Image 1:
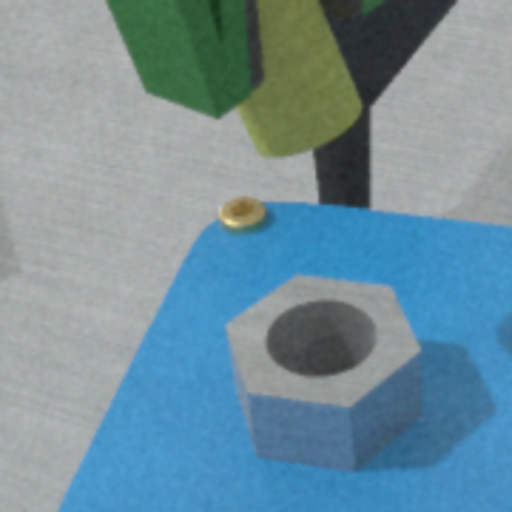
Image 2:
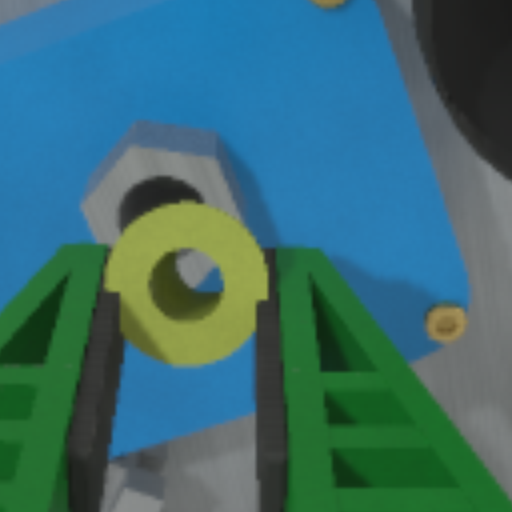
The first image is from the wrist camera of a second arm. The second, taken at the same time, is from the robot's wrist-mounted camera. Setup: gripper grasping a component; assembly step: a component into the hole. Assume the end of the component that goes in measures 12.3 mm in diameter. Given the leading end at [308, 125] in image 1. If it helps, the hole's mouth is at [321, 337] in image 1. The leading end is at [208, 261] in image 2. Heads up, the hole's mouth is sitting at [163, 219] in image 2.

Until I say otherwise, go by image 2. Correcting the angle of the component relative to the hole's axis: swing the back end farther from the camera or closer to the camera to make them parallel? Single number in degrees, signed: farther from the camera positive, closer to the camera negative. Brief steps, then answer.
Leading end at [208, 261]
20 mm back along its center line: [190, 280]
If it were straight, that would be at [205, 343]
The difference has a component of 55.5 px closer to the camera
At about 8.43 px/mm, that's 55.5 / 8.43 = 6.6 mm
Its back end leans asin(6.6 / 20) = 19° that way, so its leading end points farther from the camera
Answer: 19
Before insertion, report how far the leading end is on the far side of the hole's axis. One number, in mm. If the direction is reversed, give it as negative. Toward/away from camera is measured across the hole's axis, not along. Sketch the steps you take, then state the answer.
Image 2: leading end at [208, 261], hole at [163, 219]
Image 1: leading end at [308, 125], hole at [321, 337]
Let g be the gap along the axis, d the offset away from image 2's camera, and s the offset to the right in image 2
s ≈ 6.2 mm
In image 2 it looks 4.3 mm out along the axis: 0.41 g + 0.91 d - 0.04 s = 4.3
In image 1 it looks 22.6 mm out along the axis: 0.73 g - 0.48 d + 0.48 s = 22.6
Solving: g = 23.3 mm, d = -5.5 mm
Answer: -5.5
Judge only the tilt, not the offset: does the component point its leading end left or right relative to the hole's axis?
Right
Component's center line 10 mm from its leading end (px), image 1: [272, 45]
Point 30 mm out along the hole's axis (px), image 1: [301, 115]
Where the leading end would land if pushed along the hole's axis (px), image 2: [211, 187]
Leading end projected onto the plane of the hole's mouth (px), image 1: [322, 289]
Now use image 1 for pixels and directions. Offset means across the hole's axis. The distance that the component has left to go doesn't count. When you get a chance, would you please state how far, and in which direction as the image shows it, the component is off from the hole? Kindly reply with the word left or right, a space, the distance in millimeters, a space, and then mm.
right 0.6 mm
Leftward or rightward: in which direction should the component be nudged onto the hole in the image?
Leftward
